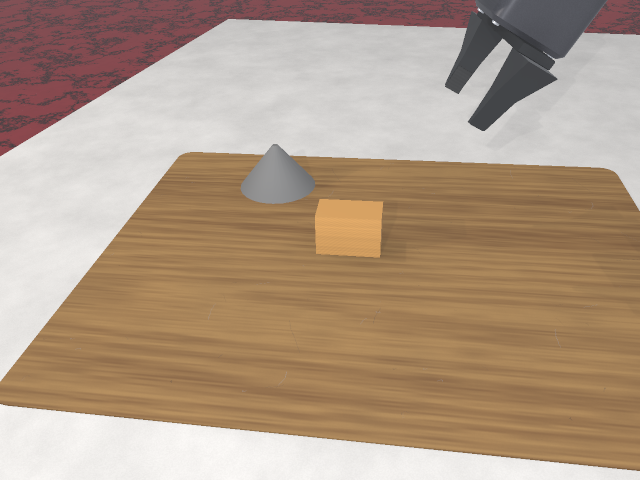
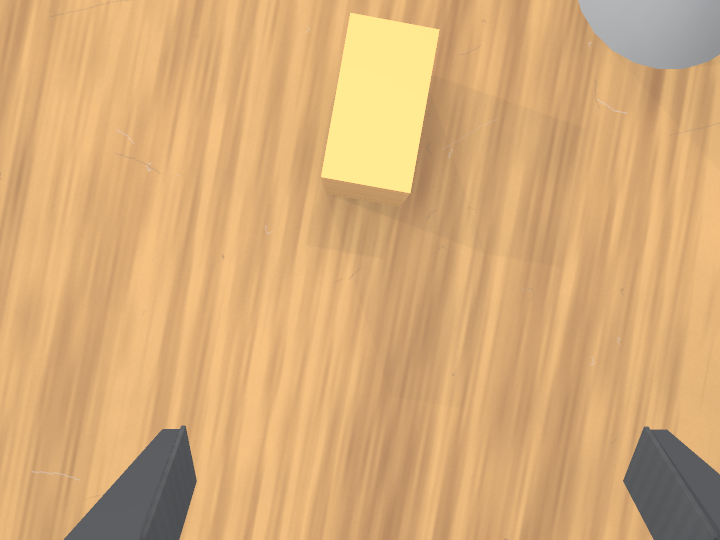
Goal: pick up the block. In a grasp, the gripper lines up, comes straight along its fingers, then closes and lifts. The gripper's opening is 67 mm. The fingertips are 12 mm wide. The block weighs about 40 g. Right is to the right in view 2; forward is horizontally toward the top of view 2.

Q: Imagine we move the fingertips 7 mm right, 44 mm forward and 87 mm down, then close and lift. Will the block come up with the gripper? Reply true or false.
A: false
